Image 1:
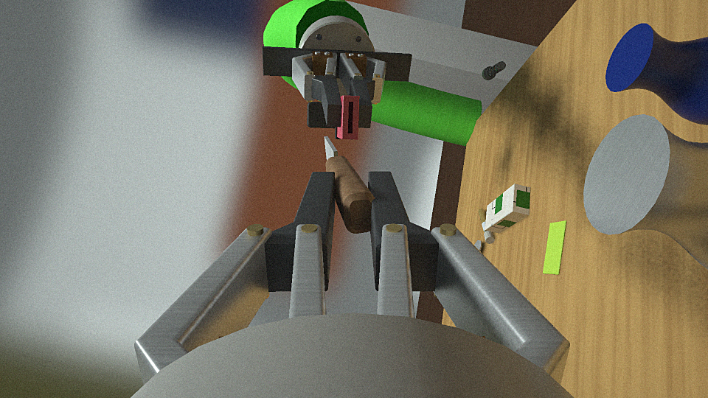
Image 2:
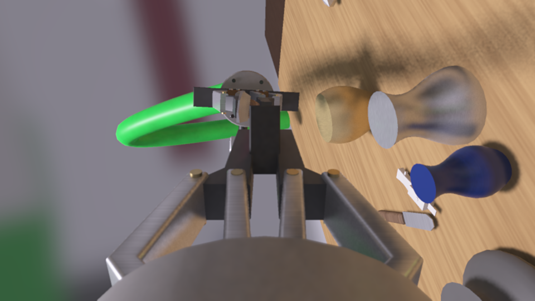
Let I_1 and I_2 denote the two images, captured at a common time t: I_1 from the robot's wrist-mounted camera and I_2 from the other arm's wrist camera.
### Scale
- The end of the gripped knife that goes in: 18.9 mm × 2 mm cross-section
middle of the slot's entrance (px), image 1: [350, 117]
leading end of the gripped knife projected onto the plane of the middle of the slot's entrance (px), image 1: [325, 149]
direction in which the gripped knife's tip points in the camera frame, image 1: [-0.14, -0.27, 0.95]
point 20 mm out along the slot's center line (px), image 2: [264, 142]
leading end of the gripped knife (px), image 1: [326, 149]
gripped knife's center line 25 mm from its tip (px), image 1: [330, 156]
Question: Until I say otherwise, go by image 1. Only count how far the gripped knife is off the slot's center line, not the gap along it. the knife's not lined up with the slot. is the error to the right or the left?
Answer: to the left
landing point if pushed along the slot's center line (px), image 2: [237, 105]
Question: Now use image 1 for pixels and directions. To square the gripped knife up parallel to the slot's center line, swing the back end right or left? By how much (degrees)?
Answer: 2 degrees left
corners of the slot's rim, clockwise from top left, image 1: [348, 101], [353, 101], [352, 133], [347, 133]
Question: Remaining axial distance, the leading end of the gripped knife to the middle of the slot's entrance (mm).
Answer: Unclear from this far: about 0 to 15 mm. A closer look would settle it.
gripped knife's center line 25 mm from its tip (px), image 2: [242, 107]
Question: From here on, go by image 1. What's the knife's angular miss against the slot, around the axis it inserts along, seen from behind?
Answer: 8 degrees counterclockwise
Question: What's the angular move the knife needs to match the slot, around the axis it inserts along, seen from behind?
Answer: 8 degrees clockwise
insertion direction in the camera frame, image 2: [0.00, 0.00, -1.00]
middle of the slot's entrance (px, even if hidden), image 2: [264, 141]
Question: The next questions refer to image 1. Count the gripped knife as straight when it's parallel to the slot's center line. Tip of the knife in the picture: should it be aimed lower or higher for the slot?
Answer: lower
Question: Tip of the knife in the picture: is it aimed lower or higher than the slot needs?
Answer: higher
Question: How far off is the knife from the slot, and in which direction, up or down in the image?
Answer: 20 mm down
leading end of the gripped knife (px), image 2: [238, 106]
